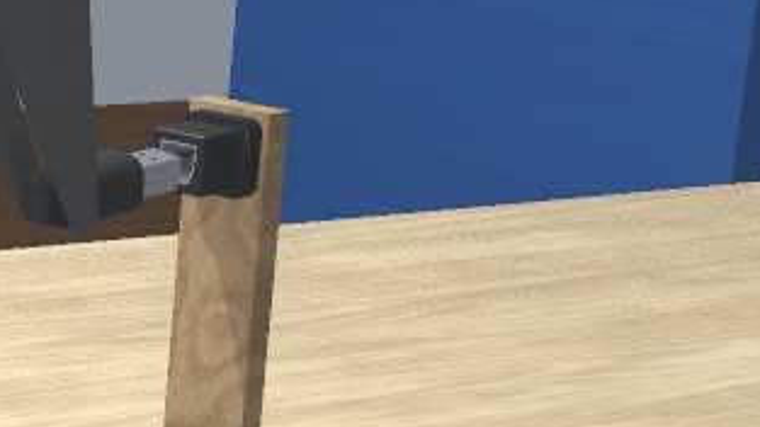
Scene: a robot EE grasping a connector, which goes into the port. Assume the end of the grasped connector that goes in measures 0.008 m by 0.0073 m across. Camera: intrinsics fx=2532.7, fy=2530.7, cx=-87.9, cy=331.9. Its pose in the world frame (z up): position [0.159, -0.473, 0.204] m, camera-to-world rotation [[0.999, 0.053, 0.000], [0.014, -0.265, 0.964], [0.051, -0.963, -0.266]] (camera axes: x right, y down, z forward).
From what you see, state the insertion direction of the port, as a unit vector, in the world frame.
[0.66, 0.75, 0.00]
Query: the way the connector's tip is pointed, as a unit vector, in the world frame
[0.76, 0.65, 0.09]
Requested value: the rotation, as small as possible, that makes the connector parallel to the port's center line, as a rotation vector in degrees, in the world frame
[-4, 3, 8]
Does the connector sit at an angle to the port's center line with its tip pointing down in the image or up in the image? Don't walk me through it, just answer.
up
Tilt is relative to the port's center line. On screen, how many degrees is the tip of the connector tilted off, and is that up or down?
2.1°, up
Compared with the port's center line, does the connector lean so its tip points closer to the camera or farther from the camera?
closer
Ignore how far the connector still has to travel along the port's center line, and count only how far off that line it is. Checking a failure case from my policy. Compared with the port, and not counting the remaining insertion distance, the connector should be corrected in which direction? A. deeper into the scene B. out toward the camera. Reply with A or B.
A
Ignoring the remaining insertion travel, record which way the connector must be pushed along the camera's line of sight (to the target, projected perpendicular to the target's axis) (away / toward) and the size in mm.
Away, 3.1 mm
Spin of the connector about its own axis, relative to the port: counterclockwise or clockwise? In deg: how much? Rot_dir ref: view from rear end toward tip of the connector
3.3° clockwise
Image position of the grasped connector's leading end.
(166, 169)
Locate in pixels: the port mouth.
(176, 162)
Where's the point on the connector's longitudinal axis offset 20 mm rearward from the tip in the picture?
(96, 187)
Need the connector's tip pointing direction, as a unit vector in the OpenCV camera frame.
[0.77, -0.22, 0.60]
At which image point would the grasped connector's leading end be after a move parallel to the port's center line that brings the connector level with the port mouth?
(189, 165)
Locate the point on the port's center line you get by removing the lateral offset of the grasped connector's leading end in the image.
(154, 166)
